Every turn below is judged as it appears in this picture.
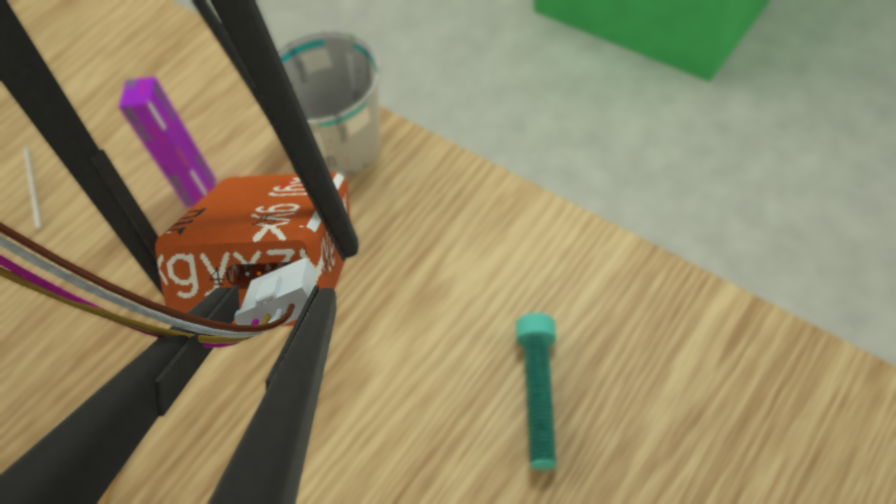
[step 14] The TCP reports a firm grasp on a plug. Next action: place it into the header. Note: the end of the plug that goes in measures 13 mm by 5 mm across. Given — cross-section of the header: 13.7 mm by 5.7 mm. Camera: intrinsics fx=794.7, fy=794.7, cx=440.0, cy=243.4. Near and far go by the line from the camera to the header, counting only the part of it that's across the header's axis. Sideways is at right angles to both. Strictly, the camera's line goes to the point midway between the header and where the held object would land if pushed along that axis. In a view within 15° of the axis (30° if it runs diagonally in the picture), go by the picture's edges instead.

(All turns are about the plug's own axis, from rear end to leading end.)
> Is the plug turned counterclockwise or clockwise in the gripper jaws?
counterclockwise
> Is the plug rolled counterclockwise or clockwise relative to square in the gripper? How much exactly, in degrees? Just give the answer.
counterclockwise, 23°
